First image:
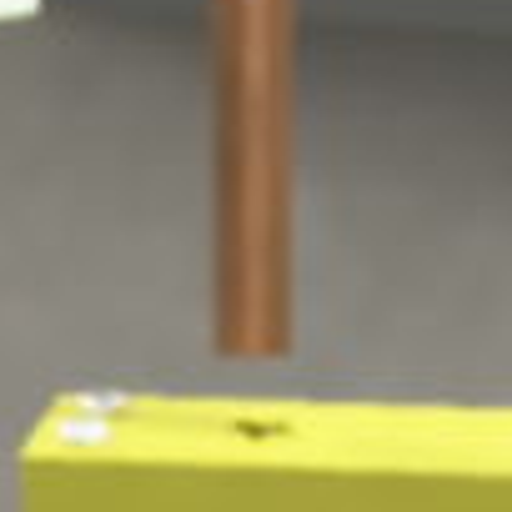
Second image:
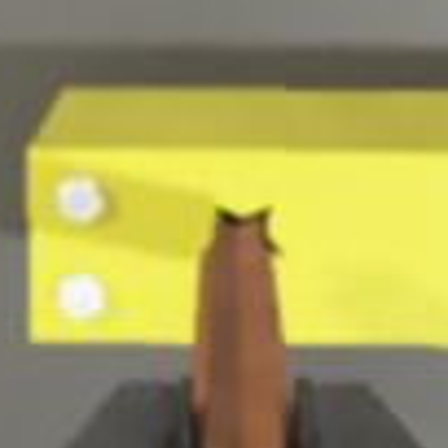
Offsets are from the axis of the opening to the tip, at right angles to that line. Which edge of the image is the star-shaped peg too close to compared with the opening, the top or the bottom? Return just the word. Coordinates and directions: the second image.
top
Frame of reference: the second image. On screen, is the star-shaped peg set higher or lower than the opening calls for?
higher
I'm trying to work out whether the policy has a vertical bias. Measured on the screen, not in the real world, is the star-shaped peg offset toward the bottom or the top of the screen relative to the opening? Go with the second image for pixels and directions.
Top
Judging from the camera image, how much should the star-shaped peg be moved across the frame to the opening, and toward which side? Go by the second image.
1 mm toward the right
